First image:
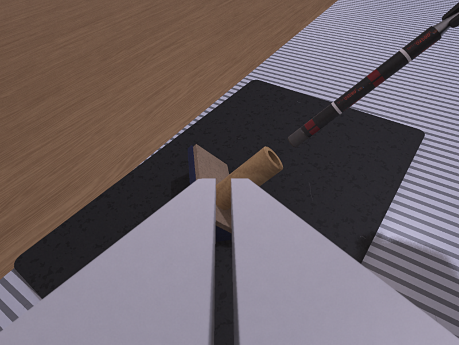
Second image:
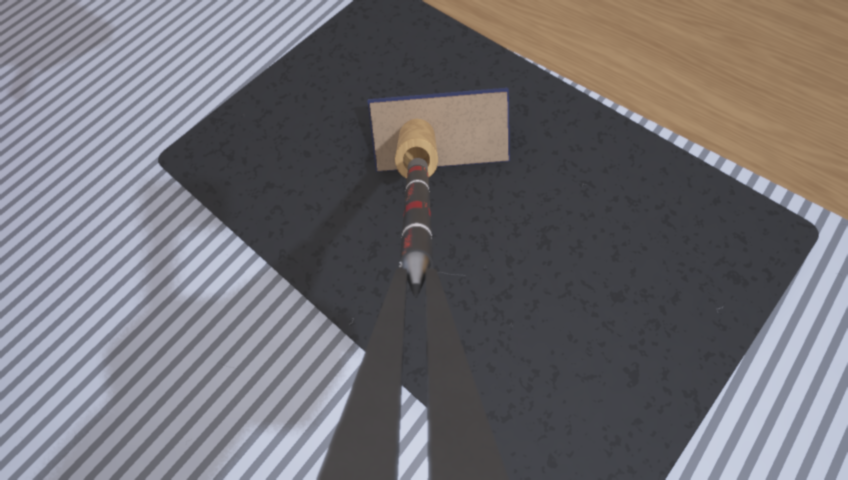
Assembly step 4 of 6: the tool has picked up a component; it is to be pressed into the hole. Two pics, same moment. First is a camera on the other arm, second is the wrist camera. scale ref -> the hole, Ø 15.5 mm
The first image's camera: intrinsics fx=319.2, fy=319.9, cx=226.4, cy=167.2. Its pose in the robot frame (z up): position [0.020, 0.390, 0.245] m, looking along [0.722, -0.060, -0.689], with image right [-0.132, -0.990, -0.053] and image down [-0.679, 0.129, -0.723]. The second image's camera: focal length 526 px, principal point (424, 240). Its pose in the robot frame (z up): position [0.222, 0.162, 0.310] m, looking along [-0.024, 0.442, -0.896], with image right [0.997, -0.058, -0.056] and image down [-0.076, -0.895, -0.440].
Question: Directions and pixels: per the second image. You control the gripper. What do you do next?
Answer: It's lined up and straight, so slide it straight in.
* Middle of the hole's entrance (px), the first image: (273, 157)
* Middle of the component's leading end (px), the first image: (291, 142)
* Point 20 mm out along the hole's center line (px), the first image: (292, 143)
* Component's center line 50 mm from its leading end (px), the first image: (343, 102)
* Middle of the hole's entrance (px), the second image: (416, 160)
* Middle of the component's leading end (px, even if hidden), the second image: (417, 167)
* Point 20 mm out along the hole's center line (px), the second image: (416, 169)
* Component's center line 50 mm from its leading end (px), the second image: (417, 196)
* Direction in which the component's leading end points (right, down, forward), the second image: [-0.01, -0.38, 0.92]
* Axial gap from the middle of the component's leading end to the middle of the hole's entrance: 19 mm
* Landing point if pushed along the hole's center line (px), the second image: (417, 158)
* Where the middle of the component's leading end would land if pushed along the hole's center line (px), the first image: (273, 156)
